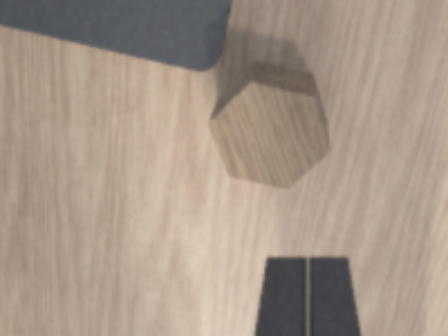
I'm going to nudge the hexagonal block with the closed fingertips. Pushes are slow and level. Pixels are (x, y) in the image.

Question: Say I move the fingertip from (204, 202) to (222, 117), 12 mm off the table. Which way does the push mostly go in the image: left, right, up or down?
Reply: up

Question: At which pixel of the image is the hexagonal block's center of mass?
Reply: (271, 124)

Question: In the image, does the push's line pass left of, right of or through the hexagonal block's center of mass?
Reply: Left of it

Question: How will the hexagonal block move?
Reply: It slides, and turns clockwise by about 35° (seen from above).
